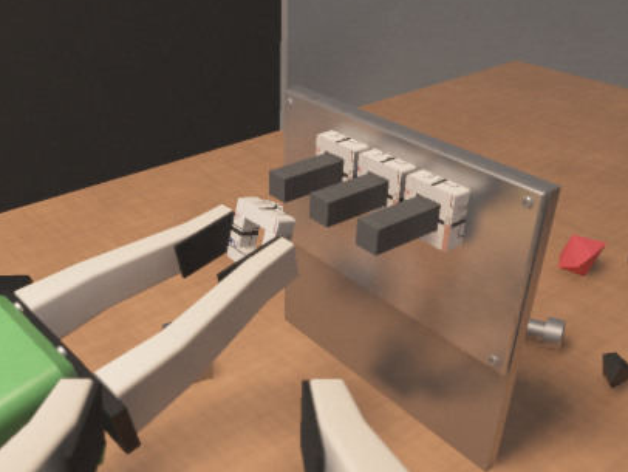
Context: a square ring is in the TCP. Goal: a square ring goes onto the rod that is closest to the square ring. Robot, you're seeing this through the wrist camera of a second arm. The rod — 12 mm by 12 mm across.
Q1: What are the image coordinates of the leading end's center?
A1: (268, 237)
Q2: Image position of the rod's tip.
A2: (318, 210)
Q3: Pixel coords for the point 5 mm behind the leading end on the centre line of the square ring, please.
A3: (259, 238)
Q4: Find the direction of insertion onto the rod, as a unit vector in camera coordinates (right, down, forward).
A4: [0.82, -0.32, 0.47]
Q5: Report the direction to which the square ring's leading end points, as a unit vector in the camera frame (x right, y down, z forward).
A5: [0.78, -0.09, 0.61]
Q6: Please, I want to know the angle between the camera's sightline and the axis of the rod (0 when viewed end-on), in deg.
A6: 54
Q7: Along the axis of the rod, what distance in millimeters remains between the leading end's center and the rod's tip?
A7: 26.8 mm
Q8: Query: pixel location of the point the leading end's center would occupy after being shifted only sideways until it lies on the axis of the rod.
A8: (269, 228)
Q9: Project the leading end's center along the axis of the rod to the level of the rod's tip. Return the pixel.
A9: (317, 219)
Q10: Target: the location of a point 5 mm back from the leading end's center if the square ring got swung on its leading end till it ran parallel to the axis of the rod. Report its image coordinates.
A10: (259, 241)
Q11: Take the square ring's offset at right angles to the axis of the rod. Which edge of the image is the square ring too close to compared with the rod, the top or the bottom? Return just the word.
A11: bottom
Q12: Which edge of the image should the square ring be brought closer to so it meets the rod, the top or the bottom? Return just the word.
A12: top
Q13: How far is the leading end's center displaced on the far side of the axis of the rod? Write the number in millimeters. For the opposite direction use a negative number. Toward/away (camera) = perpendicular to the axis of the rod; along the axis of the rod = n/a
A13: 2.7
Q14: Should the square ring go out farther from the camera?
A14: No
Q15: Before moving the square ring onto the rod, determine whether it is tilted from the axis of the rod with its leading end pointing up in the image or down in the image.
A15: down
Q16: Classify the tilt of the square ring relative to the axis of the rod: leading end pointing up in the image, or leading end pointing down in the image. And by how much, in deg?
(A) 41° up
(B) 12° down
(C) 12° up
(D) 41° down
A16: B
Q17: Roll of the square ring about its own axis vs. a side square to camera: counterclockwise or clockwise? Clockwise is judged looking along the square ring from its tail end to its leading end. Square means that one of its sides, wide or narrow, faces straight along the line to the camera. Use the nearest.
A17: clockwise
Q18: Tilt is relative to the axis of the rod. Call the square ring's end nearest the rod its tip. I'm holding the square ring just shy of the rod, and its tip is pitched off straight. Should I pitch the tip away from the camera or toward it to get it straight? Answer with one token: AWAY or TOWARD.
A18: TOWARD
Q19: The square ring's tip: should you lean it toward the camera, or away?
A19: toward
